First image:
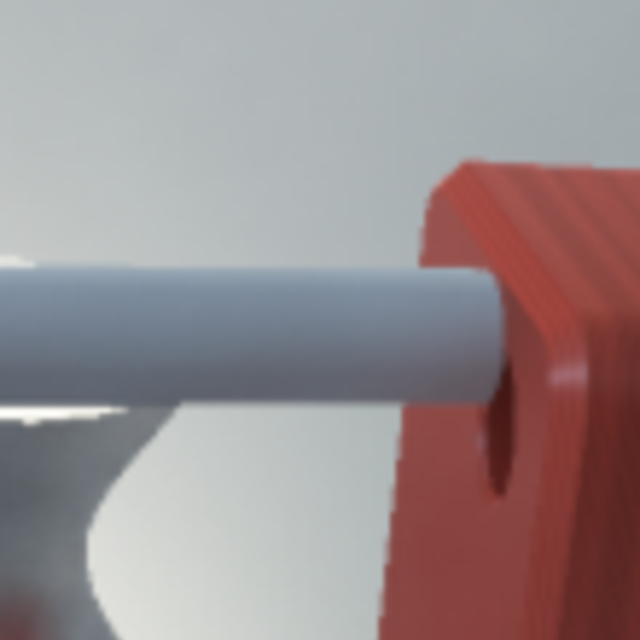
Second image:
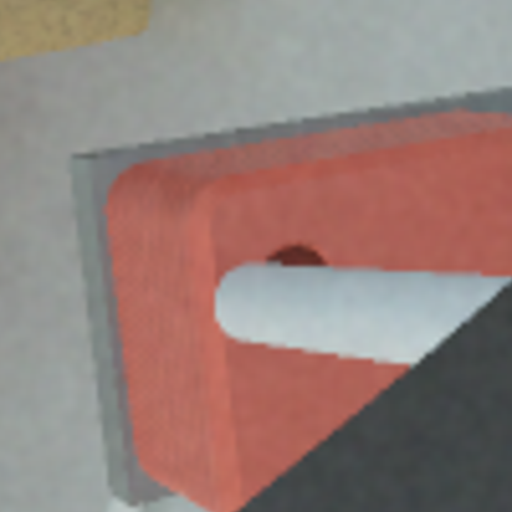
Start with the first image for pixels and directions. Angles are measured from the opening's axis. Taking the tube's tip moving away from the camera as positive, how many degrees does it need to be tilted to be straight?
-4°
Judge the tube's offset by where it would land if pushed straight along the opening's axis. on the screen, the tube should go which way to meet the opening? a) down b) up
a
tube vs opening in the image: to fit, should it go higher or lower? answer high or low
low
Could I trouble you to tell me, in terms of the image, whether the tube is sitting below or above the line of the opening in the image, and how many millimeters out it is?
Above, 6.0 mm
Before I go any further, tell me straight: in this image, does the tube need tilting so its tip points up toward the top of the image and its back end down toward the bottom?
No
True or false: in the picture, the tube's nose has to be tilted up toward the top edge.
False
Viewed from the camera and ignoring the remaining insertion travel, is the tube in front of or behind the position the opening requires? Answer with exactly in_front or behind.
in_front
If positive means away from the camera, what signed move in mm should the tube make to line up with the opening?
+1.8 mm
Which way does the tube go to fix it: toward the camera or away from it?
Away from the camera, 1.8 mm.
